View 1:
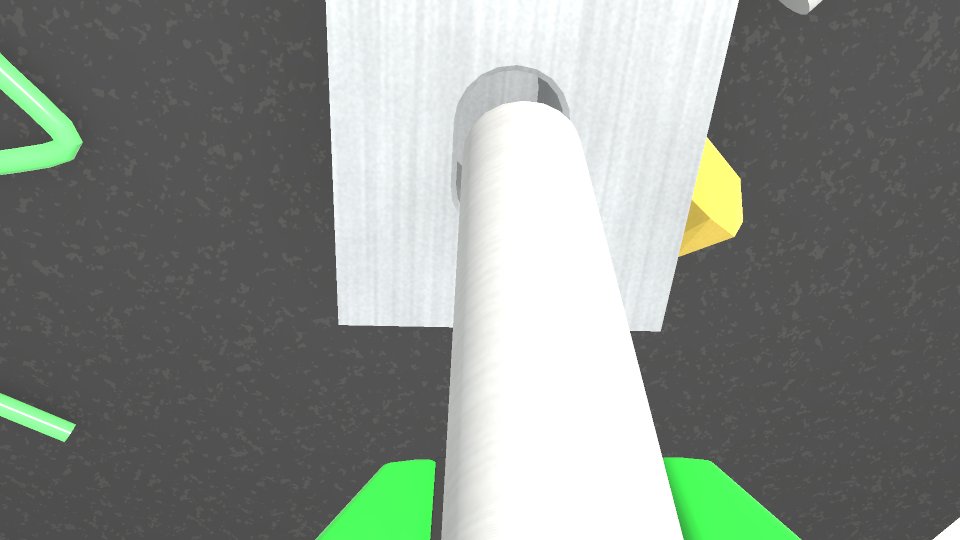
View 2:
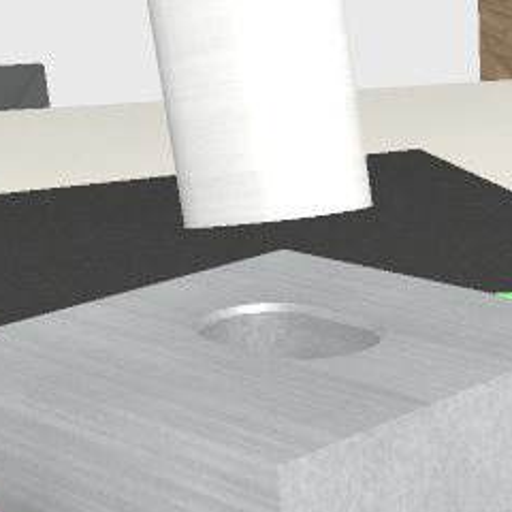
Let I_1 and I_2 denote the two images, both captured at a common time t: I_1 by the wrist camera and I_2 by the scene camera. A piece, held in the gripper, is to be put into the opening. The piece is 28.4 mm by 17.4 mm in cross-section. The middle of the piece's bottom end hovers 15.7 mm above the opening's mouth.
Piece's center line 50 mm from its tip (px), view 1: [546, 477]
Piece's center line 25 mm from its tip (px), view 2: [247, 23]

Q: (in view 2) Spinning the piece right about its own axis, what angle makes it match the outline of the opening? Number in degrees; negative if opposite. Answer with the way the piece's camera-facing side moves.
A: -5

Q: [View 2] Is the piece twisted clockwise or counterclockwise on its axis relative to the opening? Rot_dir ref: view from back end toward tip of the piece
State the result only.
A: Counterclockwise
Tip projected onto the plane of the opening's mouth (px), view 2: [286, 329]
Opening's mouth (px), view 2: [287, 329]
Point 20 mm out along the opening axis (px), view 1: [524, 200]
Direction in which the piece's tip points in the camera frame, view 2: [0.12, 0.96, 0.25]
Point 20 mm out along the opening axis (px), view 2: [275, 185]
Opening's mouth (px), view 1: [509, 157]
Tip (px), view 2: [277, 216]

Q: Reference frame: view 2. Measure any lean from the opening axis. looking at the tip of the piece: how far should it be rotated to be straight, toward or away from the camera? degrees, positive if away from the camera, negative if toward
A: +10°

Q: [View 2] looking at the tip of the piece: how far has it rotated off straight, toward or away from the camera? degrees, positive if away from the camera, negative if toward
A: -10°
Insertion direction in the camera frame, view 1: [-0.07, -0.47, 0.88]
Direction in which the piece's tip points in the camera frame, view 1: [0.01, -0.62, 0.79]
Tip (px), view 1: [521, 189]

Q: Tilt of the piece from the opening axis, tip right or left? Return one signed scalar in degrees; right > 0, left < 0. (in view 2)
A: 4

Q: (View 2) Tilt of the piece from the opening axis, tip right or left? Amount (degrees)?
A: Right, 4°
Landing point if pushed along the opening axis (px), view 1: [509, 157]

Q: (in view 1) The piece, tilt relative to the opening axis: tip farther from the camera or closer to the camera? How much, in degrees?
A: Closer, 8°

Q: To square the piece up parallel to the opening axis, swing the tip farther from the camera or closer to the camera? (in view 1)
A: Farther
